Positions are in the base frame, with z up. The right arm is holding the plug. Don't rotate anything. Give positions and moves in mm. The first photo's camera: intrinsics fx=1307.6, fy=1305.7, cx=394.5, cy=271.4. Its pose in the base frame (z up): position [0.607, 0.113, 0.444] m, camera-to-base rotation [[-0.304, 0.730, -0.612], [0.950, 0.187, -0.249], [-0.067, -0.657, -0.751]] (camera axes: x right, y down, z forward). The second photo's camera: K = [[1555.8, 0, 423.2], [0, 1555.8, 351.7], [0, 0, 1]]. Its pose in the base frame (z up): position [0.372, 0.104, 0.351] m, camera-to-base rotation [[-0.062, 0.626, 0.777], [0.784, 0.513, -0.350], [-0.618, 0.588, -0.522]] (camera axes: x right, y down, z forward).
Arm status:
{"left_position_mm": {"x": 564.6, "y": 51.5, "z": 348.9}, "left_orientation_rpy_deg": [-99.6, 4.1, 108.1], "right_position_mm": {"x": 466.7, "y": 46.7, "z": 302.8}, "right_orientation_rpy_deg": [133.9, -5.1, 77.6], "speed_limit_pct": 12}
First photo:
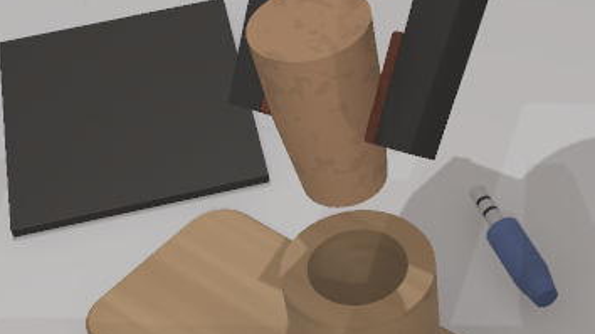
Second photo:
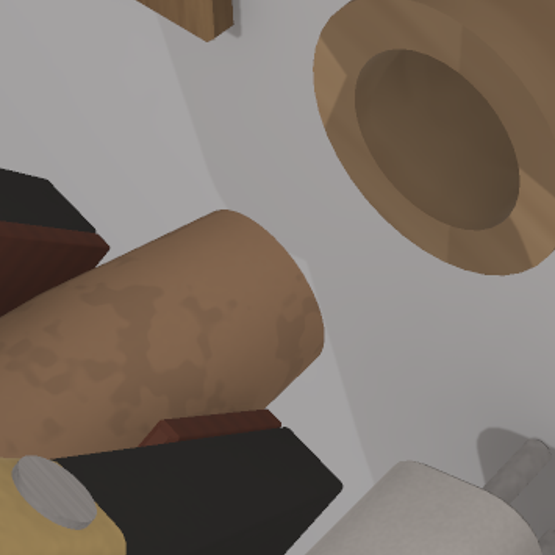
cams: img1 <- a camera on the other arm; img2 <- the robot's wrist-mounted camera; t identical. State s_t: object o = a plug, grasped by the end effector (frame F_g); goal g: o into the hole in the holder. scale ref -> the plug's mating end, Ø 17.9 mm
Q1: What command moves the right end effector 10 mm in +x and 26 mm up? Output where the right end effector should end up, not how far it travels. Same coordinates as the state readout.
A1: {"x": 476.7, "y": 46.7, "z": 328.8}

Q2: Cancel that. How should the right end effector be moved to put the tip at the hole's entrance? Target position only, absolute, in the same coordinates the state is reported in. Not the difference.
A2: {"x": 466.6, "y": 46.8, "z": 280.5}
